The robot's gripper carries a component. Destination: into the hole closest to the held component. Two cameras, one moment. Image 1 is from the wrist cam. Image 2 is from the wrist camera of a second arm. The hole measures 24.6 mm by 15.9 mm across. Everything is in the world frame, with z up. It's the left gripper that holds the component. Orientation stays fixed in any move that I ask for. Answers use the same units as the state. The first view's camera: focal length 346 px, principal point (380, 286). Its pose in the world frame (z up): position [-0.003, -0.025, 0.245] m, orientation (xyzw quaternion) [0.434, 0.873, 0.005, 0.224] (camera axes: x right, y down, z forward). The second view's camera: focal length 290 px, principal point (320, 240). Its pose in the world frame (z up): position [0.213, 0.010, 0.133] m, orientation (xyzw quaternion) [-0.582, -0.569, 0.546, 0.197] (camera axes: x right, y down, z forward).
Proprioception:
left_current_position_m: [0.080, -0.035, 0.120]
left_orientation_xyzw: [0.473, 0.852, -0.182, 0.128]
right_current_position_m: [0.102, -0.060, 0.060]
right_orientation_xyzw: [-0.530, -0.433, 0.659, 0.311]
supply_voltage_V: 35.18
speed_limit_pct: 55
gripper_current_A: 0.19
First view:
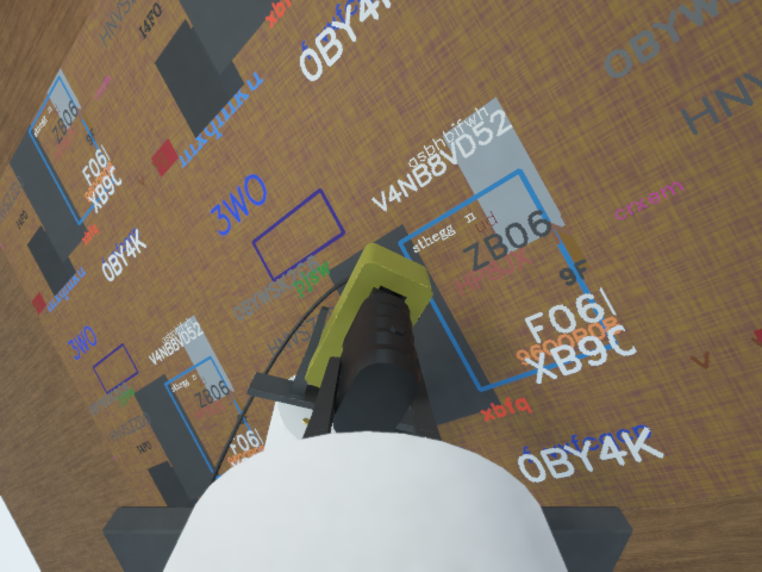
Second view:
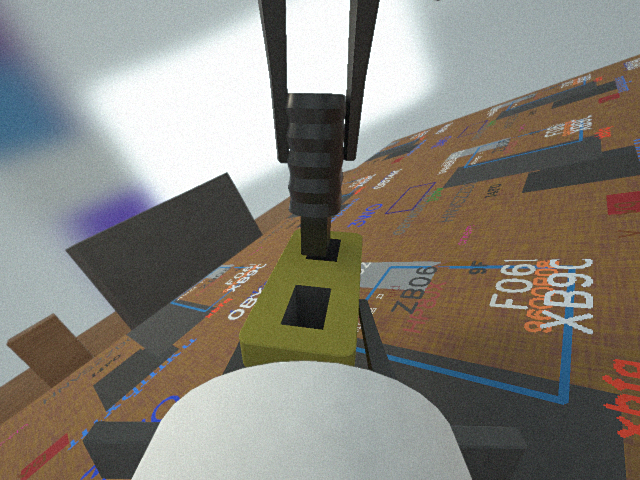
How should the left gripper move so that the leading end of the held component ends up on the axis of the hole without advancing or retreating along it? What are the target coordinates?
[0.079, -0.031, 0.118]
